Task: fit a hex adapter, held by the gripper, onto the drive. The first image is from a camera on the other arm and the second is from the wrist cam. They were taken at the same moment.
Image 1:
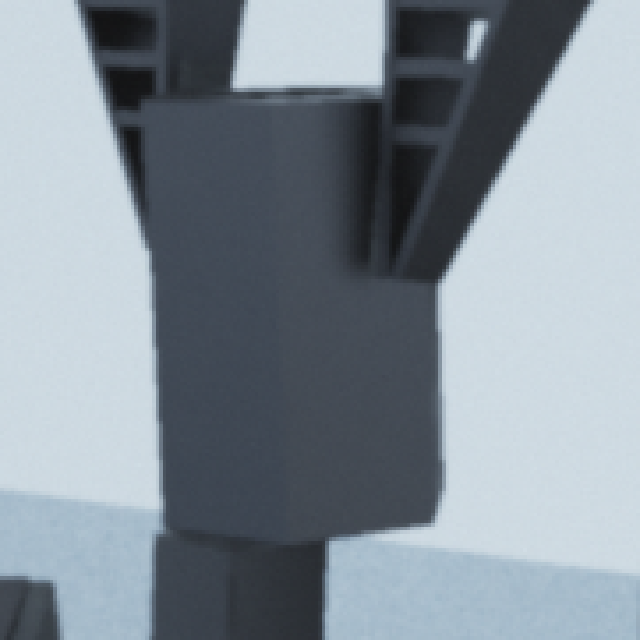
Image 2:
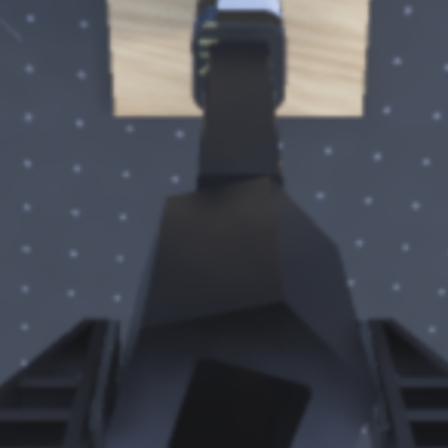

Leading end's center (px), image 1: [307, 510]
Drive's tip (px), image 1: [241, 536]
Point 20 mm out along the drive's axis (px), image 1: [249, 333]
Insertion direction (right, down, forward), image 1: [-0.05, 0.99, 0.09]
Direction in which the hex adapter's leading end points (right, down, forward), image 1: [0.02, 0.99, 0.17]
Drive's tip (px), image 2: [239, 212]
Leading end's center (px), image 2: [237, 267]
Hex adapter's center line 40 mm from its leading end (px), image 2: [238, 412]
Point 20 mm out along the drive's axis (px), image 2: [240, 281]
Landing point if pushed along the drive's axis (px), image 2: [237, 260]
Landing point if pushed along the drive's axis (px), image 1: [307, 530]
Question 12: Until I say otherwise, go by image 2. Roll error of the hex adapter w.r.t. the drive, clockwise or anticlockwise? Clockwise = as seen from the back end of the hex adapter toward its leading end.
Clockwise
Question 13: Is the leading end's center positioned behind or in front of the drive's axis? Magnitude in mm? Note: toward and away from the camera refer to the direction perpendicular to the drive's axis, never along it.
Behind, 8.2 mm
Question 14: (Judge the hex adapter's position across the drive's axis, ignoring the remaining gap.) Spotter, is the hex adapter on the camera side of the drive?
No
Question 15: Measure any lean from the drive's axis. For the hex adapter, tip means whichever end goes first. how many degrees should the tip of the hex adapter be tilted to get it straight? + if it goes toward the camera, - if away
+5.8°
